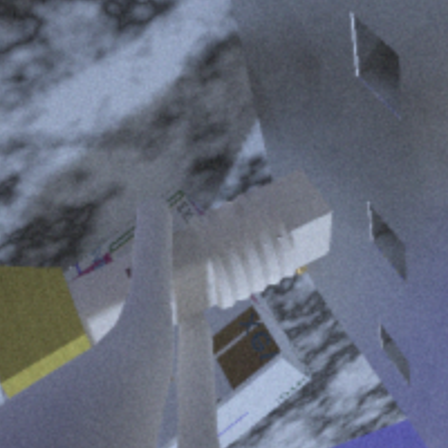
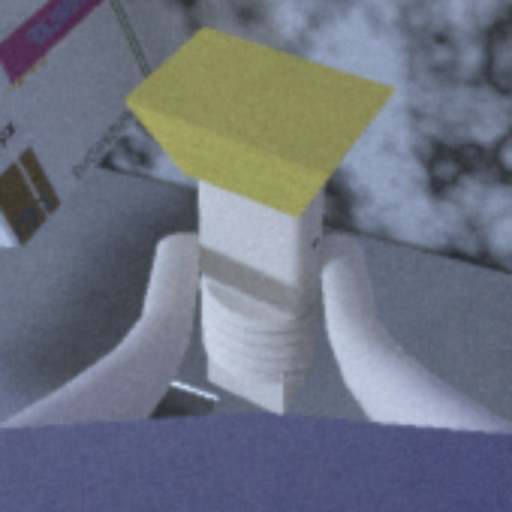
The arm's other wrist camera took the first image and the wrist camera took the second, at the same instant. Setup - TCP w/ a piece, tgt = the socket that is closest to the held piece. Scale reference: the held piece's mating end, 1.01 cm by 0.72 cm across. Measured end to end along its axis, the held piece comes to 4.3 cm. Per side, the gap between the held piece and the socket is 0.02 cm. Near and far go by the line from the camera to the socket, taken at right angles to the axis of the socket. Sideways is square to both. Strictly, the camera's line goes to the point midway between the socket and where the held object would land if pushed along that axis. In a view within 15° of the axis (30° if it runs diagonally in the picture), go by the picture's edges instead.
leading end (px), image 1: (316,210)
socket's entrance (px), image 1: (387,243)
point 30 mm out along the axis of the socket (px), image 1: (205,356)
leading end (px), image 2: (259,378)
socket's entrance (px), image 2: (168,409)
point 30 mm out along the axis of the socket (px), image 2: (126,241)
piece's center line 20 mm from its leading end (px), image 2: (260,261)
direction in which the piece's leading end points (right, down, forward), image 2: [0.01, 0.80, 0.60]
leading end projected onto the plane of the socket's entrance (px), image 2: (266,422)
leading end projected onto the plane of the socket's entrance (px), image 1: (369,178)

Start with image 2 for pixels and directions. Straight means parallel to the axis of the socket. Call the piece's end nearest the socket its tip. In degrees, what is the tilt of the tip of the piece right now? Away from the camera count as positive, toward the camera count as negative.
+2.2°

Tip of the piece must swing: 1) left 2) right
2

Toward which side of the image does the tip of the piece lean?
Left

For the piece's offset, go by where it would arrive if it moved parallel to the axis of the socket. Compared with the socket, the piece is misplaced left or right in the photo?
Right

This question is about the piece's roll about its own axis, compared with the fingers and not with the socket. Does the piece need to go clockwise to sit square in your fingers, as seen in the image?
No

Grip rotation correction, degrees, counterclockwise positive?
+29.2°

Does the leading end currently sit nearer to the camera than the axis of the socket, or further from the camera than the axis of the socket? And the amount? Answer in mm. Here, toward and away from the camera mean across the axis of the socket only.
5 mm nearer

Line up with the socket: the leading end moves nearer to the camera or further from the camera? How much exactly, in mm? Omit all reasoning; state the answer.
5 mm further

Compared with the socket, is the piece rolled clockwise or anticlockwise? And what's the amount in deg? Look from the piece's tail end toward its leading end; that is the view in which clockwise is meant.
3.2° clockwise

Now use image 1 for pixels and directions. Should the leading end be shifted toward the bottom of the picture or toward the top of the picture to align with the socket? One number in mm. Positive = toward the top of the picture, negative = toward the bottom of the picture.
-8

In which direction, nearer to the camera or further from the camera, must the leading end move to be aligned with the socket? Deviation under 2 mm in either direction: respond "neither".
further
